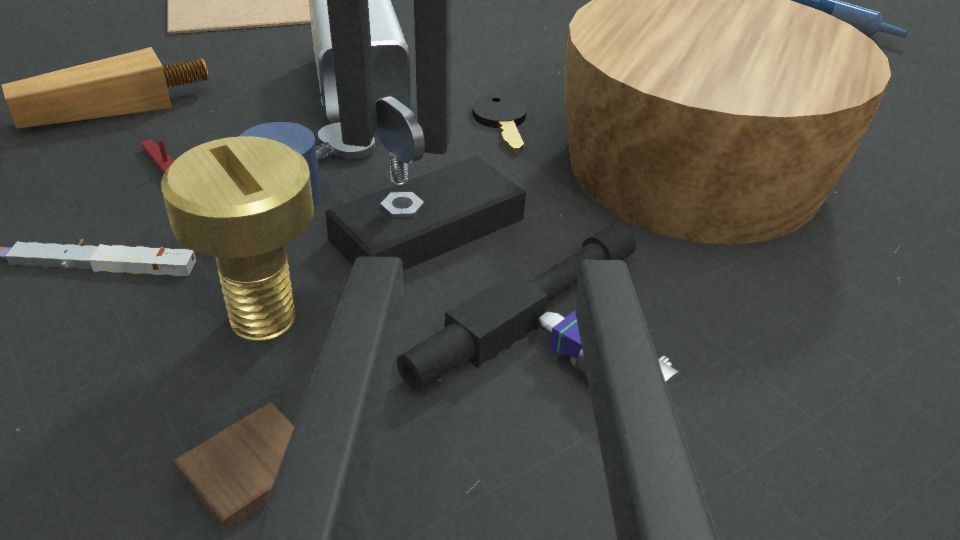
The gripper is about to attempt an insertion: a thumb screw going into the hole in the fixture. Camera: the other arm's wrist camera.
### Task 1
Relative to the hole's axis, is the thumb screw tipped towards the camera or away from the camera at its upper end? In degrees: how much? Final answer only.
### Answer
0°

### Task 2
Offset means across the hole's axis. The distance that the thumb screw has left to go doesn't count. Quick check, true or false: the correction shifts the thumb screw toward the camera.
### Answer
True

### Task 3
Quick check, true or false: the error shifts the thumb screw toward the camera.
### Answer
False

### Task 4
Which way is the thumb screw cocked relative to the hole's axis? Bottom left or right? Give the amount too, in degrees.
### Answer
0°
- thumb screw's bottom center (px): (399, 179)
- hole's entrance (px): (402, 202)
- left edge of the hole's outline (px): (391, 202)
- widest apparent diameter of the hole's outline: 21 px
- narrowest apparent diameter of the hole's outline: 12 px
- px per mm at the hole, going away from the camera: 1.7
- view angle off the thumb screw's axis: 57°
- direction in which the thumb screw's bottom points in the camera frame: [-0.04, 0.77, 0.64]
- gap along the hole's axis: 8.0 mm
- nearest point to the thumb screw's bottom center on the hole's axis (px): (401, 182)
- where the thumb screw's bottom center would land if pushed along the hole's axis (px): (400, 199)
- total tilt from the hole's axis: 0°
